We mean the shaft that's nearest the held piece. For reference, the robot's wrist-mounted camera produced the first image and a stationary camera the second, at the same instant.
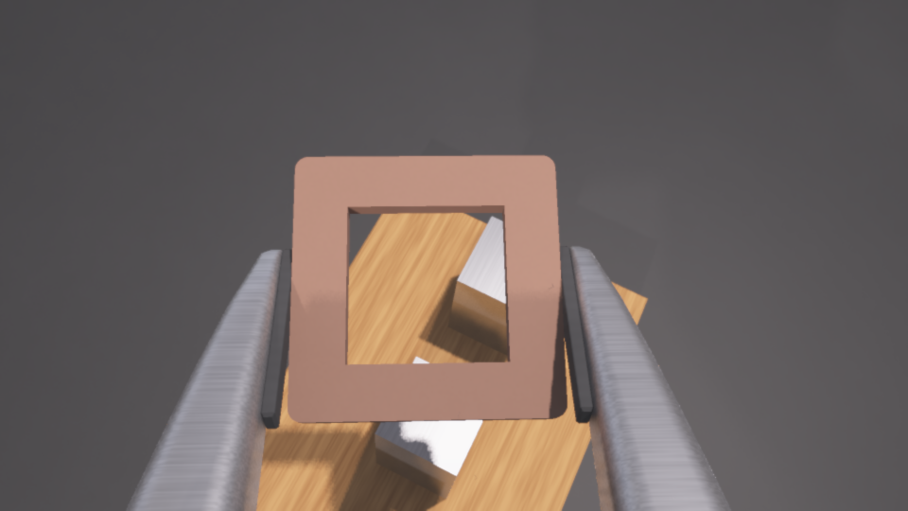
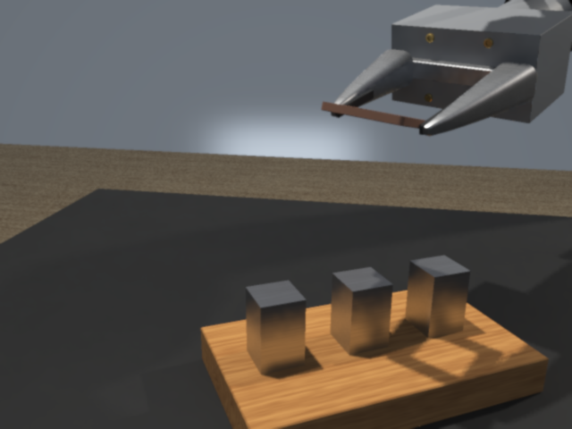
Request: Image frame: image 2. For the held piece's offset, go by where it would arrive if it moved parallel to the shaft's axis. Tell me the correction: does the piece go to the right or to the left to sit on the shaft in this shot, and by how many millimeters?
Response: To the left, 5.7 millimeters
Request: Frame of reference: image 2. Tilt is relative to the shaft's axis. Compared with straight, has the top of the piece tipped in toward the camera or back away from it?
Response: It has tipped 8.0 degrees back away from the camera.
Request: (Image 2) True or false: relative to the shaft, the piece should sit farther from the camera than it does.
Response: True
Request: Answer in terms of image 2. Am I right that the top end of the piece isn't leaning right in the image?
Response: No
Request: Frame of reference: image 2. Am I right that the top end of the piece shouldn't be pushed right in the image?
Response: Yes
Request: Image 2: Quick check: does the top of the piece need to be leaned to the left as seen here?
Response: Yes.
